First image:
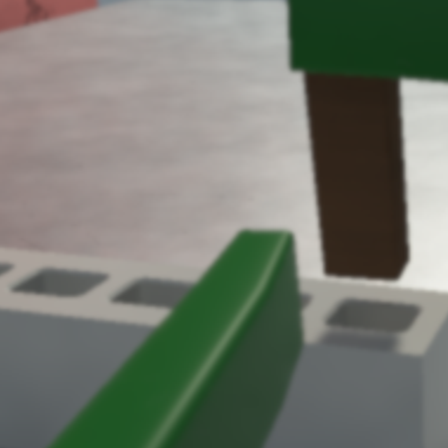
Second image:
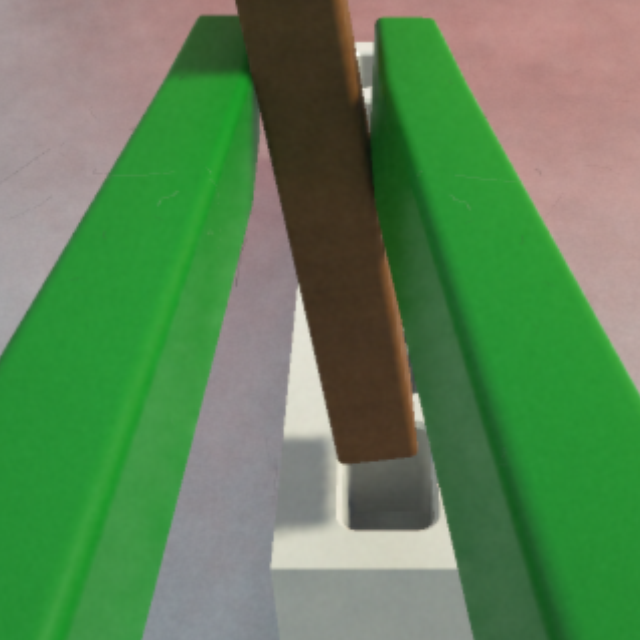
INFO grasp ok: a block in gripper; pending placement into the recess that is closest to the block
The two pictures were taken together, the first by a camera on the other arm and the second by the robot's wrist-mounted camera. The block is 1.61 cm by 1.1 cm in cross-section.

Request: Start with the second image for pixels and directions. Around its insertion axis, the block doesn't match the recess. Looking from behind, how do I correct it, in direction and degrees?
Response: Clockwise by 2°
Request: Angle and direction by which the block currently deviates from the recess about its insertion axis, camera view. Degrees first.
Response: 2° counterclockwise
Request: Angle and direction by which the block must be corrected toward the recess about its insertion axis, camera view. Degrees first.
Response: 2° clockwise
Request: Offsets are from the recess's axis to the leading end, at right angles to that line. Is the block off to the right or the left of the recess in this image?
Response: The left
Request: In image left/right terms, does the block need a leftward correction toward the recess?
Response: No
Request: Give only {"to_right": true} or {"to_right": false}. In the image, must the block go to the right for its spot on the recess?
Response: {"to_right": true}
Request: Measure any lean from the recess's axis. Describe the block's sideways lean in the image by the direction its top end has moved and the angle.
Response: Left, 6°
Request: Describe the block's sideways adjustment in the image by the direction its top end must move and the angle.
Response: Right, 6°
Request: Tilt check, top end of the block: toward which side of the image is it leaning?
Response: Left
